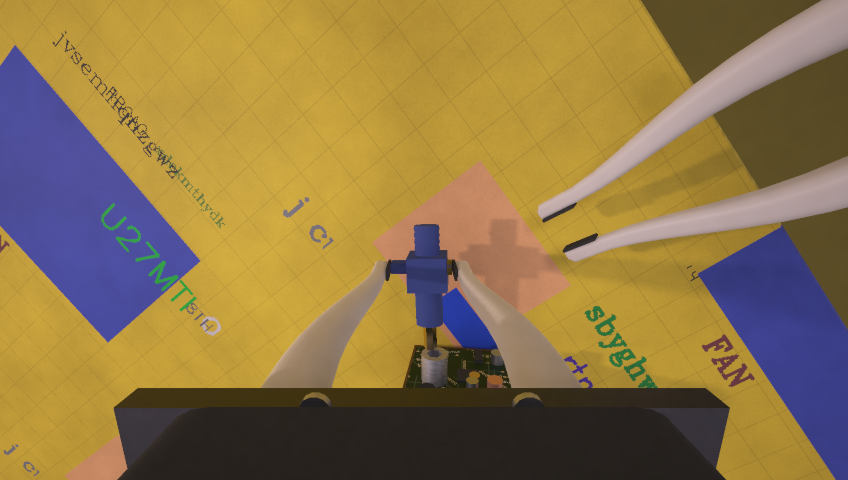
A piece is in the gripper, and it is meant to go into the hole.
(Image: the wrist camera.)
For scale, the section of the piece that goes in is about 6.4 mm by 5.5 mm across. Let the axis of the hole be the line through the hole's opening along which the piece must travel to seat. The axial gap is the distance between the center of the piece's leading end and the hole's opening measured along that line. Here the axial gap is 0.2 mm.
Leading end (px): [430, 347]
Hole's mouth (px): [434, 353]
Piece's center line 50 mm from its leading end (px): [427, 250]
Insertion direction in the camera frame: [0.01, 0.97, 0.23]
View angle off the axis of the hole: 58.7 degrees
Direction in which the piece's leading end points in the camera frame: [0.04, 0.97, 0.24]
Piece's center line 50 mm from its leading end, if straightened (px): [430, 249]
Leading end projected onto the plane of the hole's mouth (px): [430, 347]
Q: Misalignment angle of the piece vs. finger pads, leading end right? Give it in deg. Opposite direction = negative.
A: 2.1
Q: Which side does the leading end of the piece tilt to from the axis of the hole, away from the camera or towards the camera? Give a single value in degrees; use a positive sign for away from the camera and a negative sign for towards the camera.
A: 0.8
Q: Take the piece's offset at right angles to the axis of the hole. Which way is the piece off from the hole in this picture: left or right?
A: left
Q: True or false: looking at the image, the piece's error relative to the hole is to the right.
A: False
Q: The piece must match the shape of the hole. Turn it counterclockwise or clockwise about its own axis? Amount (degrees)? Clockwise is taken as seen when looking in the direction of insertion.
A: Can't tell exactly from this view: probably between 16.0 degrees clockwise and 17.0 degrees counterclockwise. I'd look again from closer, or from another side.
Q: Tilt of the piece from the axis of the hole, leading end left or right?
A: Right
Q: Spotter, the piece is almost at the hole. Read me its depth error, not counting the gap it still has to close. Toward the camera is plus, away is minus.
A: -5.4 mm
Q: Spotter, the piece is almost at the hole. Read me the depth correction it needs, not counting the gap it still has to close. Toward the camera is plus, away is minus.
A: +5.4 mm
